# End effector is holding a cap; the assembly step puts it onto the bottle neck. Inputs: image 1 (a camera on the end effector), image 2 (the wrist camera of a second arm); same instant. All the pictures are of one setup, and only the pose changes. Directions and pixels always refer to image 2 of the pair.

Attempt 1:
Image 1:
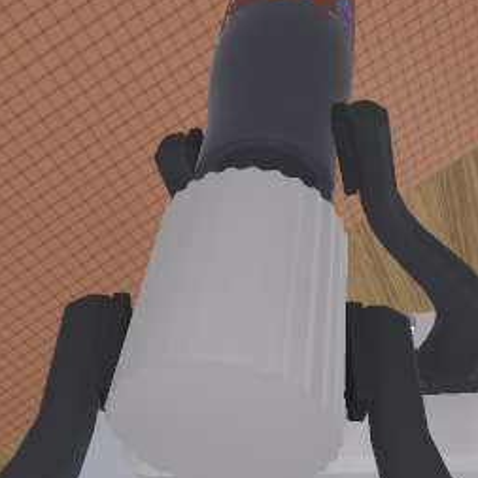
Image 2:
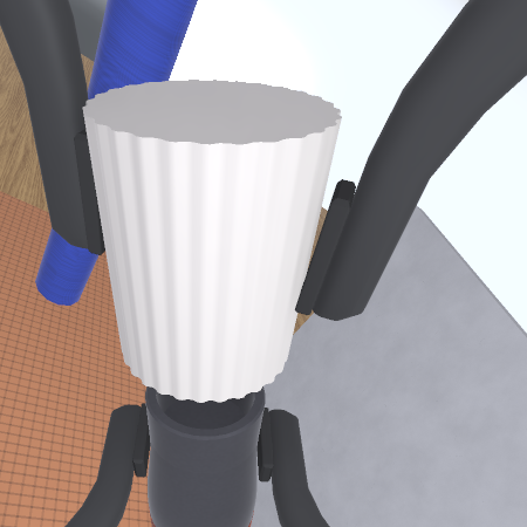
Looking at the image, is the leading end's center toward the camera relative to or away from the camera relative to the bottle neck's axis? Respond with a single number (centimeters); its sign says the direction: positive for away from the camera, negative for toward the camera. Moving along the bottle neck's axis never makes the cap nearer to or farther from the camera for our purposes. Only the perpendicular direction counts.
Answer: 0.0
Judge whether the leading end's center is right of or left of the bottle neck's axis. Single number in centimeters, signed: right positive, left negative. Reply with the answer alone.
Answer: 0.0
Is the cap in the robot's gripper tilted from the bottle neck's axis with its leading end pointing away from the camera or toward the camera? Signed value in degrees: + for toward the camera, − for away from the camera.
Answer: 0
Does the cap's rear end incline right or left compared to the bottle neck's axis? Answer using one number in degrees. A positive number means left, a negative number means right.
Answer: 0
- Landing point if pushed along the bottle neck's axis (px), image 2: (203, 391)

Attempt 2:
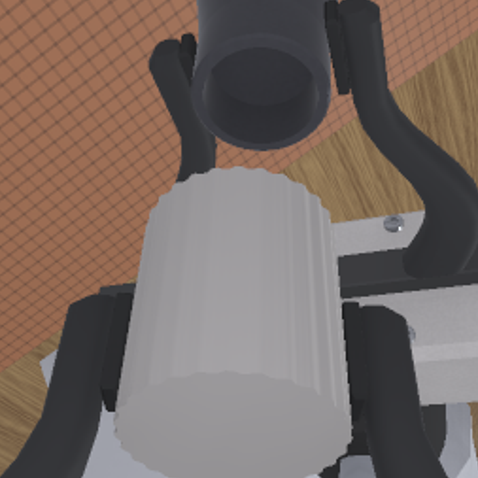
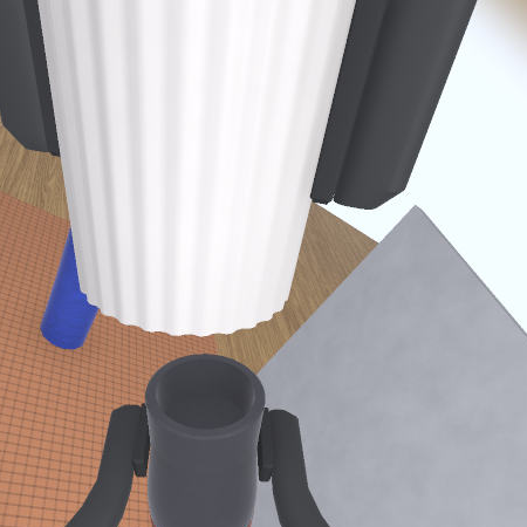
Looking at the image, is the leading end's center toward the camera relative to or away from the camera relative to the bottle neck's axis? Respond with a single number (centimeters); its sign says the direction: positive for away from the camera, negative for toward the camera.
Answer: -0.4
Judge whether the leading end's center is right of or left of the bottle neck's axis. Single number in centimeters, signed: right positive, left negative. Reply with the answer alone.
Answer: -0.3
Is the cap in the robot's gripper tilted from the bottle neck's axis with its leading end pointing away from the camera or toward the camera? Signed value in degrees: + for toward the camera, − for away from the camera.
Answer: 4
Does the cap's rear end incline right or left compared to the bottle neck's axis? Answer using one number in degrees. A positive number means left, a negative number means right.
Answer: -3
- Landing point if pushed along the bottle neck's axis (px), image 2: (187, 408)

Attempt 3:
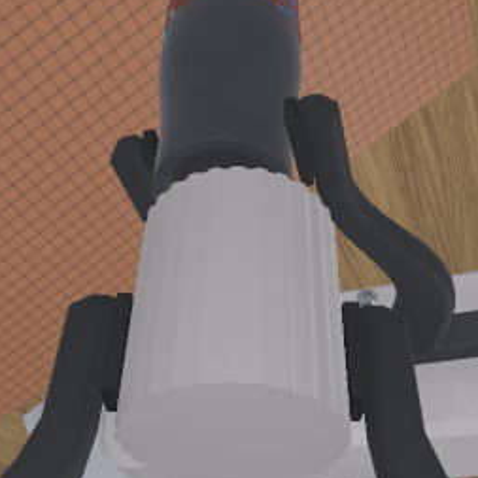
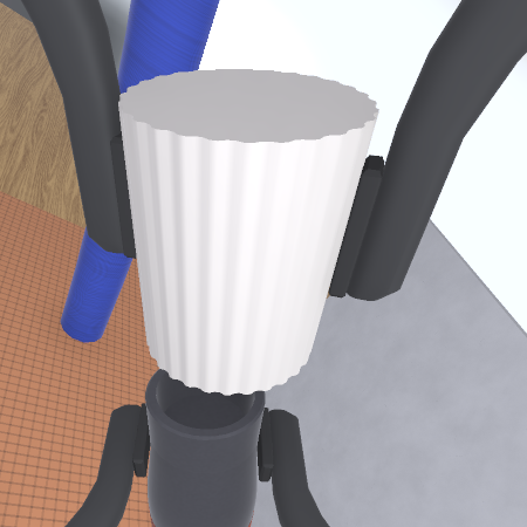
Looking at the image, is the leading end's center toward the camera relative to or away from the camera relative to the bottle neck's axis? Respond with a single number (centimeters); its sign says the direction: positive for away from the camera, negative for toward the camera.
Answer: 0.2
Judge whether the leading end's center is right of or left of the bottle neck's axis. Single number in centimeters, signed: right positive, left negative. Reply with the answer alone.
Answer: 0.3
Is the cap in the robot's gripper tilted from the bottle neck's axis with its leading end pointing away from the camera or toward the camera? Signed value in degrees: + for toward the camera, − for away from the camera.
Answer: -2
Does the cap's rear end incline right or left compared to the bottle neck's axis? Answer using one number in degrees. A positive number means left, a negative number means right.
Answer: 0
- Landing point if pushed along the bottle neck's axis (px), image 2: (224, 386)

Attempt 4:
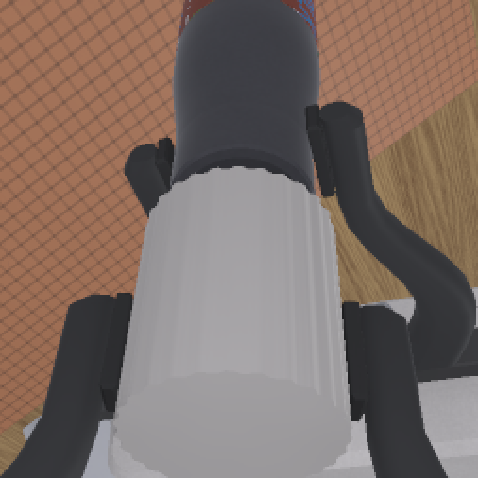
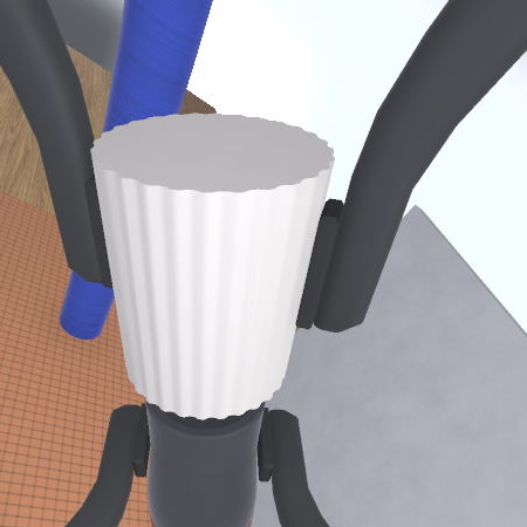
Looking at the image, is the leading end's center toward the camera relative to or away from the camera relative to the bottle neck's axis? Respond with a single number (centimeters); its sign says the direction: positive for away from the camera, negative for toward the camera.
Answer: 0.0
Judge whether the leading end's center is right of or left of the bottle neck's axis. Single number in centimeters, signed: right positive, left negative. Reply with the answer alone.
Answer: 0.0
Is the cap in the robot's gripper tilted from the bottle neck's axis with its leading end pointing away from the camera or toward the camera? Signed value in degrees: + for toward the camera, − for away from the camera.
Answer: 0
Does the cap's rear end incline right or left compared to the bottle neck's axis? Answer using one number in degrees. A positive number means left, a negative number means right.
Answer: 0
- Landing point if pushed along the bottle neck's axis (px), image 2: (205, 391)

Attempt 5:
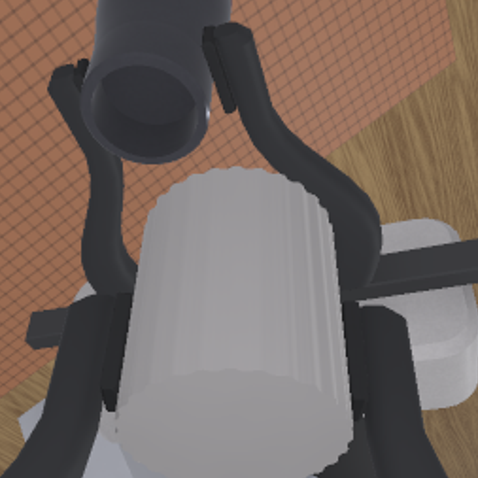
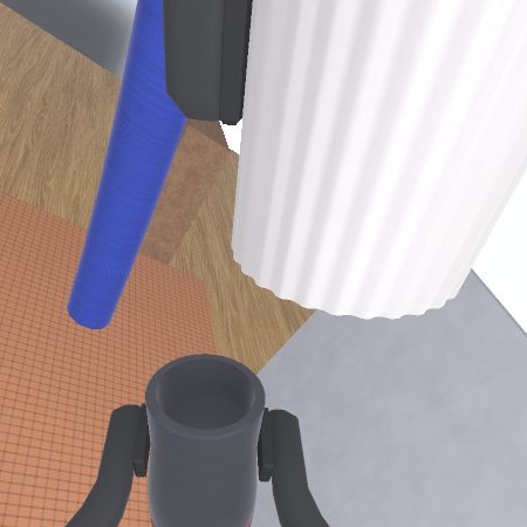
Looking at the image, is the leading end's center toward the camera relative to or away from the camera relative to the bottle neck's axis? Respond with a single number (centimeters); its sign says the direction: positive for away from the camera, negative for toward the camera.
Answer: -0.3
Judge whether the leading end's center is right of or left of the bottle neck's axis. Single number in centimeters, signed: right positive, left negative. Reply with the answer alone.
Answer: 1.7
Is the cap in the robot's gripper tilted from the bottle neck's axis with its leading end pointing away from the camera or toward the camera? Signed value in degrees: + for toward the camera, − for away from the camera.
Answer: 1
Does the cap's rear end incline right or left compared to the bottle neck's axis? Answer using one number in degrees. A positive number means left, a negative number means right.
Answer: -1
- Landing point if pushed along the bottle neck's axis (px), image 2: (296, 416)
